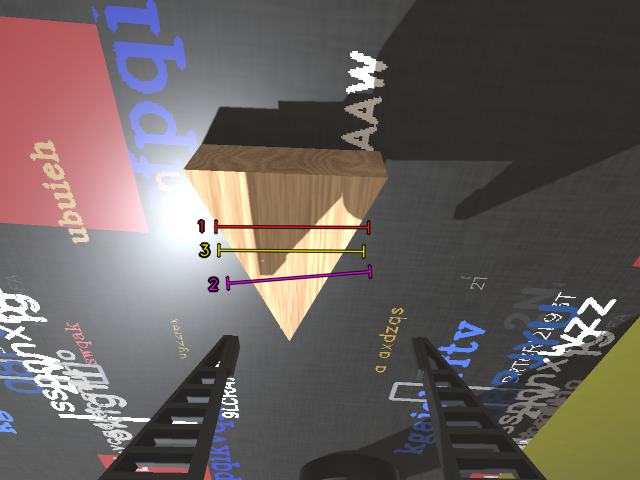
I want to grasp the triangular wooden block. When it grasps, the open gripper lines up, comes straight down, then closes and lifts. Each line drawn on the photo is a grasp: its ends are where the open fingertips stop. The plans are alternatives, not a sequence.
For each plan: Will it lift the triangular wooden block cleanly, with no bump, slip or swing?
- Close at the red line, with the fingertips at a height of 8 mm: Yes
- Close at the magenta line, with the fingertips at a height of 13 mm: Yes
